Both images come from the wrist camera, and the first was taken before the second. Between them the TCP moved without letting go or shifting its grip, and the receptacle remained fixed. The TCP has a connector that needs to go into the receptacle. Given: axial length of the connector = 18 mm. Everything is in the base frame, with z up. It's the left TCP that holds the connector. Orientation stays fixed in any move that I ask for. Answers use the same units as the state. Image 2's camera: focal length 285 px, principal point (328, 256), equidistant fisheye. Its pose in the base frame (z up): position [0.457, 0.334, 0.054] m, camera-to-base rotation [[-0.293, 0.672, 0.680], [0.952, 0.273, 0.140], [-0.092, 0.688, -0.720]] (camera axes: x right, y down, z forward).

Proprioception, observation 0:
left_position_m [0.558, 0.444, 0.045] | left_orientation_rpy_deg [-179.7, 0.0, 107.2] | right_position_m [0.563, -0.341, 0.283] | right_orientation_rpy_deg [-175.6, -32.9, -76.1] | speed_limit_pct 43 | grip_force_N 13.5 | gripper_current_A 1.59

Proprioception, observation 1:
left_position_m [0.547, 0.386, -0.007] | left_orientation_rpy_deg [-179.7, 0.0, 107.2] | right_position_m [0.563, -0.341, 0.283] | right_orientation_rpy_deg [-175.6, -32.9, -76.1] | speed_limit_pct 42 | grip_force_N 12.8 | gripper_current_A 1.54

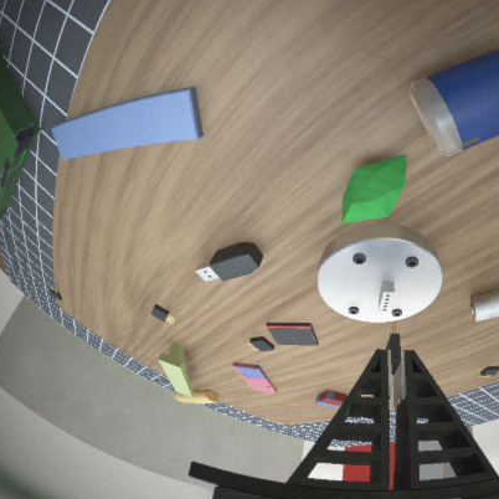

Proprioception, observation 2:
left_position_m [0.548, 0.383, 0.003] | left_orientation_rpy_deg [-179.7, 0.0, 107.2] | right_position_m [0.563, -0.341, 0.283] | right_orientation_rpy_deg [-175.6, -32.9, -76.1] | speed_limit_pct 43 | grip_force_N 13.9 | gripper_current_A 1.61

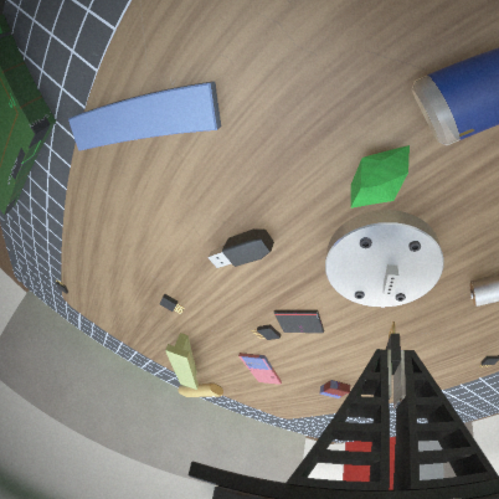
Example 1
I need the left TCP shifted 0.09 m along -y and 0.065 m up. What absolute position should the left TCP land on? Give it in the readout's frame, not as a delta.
[0.548, 0.293, 0.068]
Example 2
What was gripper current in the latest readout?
1.61 A
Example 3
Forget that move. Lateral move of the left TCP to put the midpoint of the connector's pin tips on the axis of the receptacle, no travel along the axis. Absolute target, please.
[0.546, 0.383, 0.003]
